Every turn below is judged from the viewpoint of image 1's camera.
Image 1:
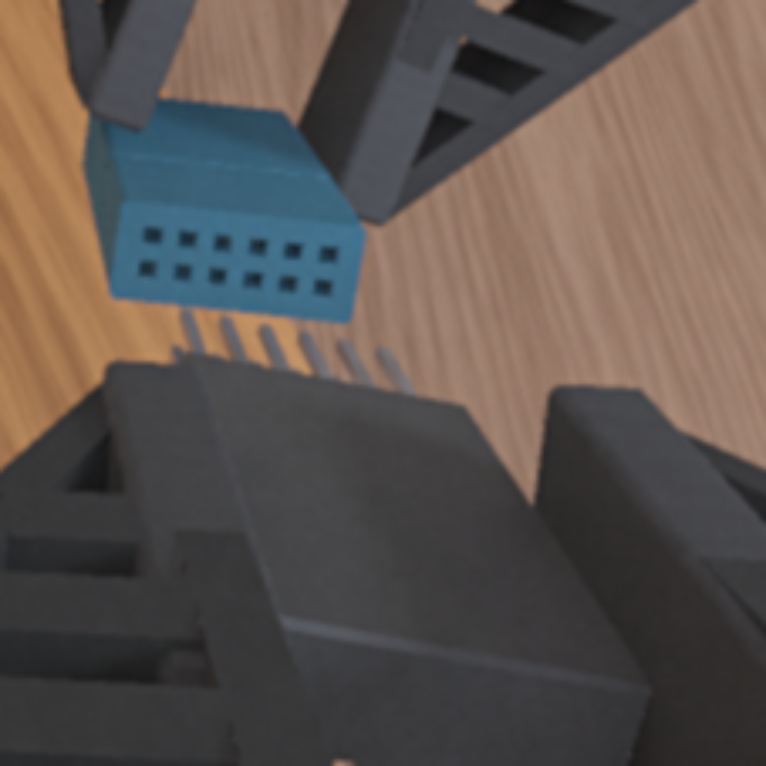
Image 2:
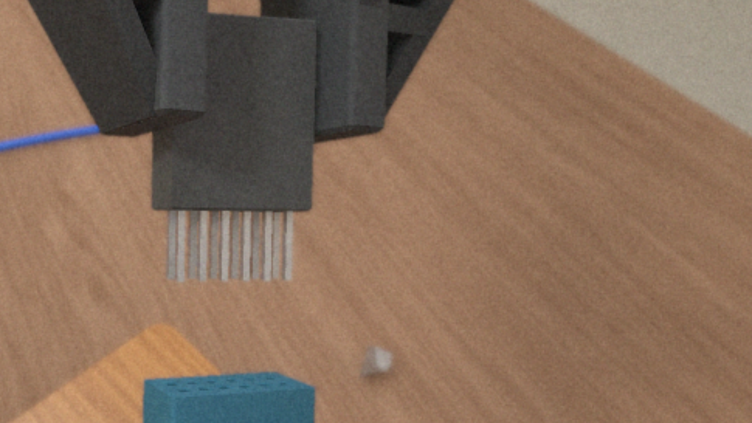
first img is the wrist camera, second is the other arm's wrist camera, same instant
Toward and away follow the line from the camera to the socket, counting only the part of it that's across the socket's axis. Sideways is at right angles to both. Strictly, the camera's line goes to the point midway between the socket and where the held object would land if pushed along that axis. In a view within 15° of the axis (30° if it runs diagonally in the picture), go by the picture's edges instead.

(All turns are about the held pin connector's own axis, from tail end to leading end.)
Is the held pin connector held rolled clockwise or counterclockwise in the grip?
clockwise

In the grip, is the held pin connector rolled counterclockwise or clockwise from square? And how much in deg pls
9 degrees clockwise
